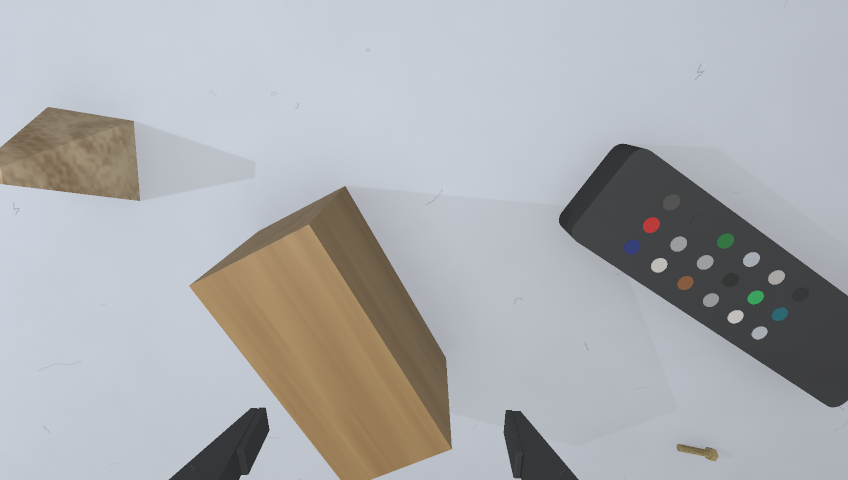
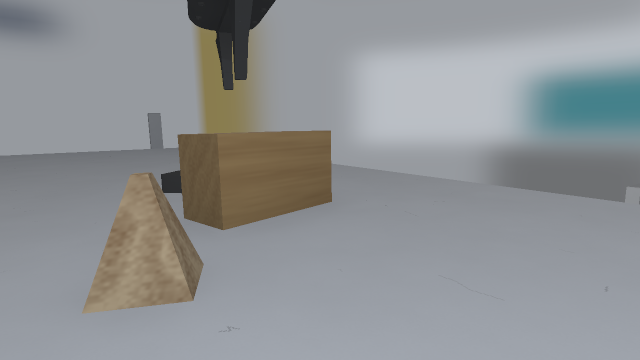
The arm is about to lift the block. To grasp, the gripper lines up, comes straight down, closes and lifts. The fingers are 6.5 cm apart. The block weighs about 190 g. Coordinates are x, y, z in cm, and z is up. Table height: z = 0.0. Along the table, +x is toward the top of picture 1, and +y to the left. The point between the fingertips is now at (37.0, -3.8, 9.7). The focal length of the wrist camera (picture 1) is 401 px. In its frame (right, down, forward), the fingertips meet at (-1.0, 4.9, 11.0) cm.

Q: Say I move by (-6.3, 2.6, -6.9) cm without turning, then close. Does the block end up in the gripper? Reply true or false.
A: false
